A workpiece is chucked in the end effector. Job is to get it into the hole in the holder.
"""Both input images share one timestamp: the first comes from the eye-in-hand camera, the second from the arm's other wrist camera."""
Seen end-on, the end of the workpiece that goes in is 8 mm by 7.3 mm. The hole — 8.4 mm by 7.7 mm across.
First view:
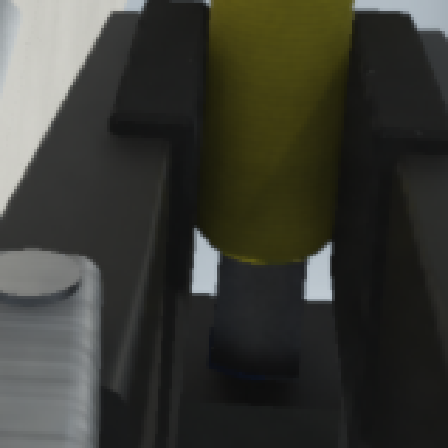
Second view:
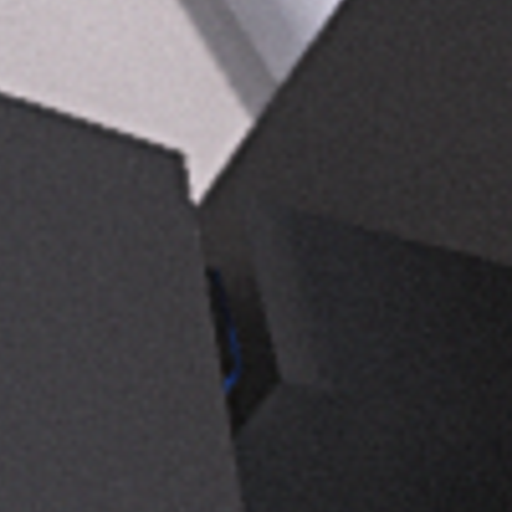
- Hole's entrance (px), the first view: [253, 349]
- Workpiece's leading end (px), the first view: [254, 348]
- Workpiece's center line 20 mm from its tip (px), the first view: [271, 132]
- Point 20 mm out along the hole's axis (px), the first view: [268, 133]
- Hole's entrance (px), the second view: [201, 355]
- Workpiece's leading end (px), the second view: [200, 354]
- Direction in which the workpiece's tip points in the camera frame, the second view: [0.91, 0.25, 0.32]
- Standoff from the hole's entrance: 0.2 mm
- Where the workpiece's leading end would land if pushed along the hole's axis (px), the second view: [202, 354]
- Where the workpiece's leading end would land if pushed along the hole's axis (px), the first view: [254, 350]
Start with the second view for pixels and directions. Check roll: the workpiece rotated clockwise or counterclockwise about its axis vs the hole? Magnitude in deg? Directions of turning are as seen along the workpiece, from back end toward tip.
0.0°
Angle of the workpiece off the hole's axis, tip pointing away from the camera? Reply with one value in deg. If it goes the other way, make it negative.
0.4
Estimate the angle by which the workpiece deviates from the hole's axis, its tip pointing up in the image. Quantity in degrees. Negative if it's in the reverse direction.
-0.3
